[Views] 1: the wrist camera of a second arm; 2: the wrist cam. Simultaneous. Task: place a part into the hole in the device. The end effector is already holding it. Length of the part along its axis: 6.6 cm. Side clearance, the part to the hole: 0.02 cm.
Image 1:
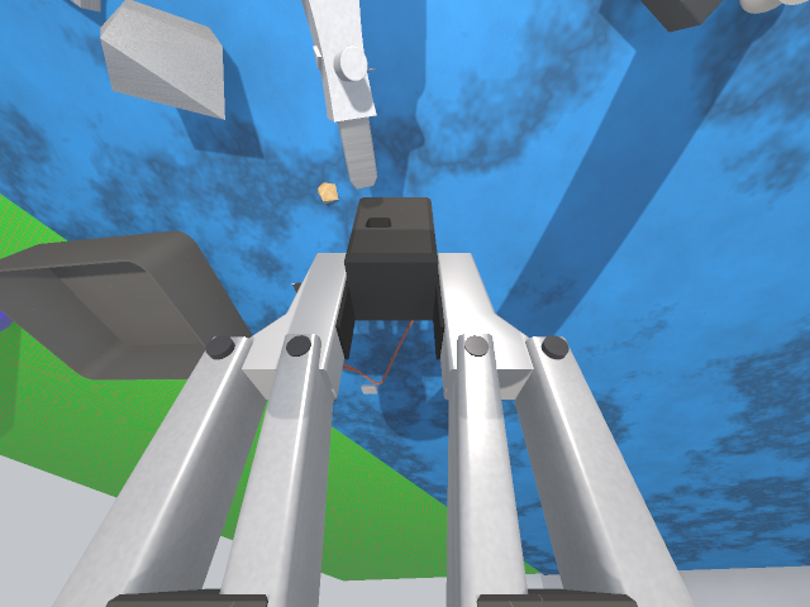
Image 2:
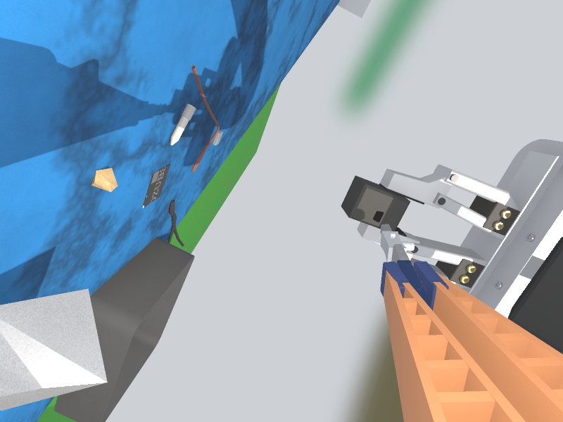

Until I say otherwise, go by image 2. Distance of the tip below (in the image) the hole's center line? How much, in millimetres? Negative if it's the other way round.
2.8
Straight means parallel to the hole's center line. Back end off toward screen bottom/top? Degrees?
Toward screen bottom, 2.2°
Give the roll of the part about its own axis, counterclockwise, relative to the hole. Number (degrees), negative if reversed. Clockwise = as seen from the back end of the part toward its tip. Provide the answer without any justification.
22.0
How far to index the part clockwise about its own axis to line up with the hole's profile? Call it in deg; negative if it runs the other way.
22.0
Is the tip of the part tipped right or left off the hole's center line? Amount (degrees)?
right, 8.5°
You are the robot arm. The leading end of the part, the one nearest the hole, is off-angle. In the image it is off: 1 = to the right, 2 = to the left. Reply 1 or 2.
1
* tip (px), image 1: (363, 185)
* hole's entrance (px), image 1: (378, 222)
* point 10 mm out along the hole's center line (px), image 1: (375, 185)
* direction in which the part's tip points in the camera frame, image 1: [0.09, 0.78, 0.62]
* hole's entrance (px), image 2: (378, 216)
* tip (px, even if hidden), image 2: (384, 227)
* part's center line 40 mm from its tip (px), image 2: (400, 264)
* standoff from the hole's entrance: 10.4 mm
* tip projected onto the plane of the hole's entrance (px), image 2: (377, 220)
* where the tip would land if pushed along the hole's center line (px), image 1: (368, 224)
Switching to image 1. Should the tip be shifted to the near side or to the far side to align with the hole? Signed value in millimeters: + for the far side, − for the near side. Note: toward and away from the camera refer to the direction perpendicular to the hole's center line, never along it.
0.7
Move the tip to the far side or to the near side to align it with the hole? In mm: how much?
far side, 0.7 mm
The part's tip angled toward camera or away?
toward
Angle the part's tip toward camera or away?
away
